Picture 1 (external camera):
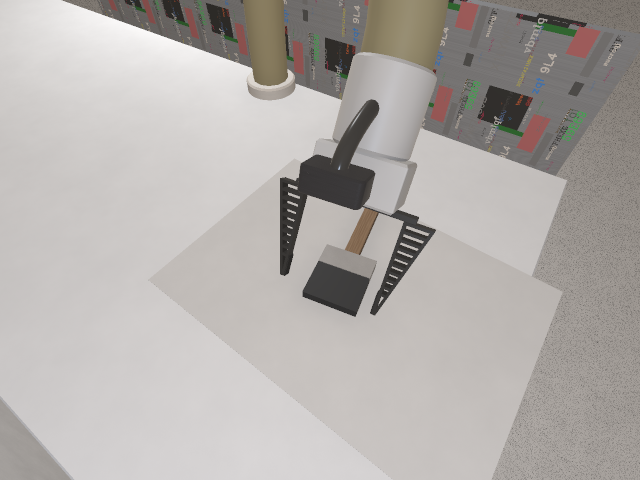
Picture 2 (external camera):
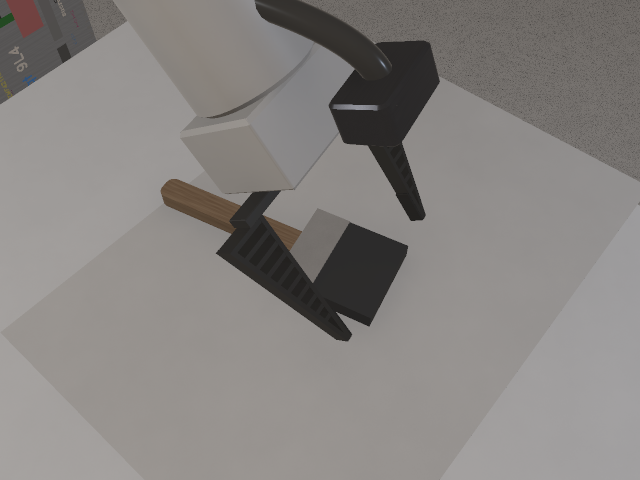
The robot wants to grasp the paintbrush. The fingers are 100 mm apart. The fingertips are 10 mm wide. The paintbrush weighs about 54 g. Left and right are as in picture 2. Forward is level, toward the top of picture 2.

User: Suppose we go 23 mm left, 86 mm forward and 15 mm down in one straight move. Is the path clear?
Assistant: No.
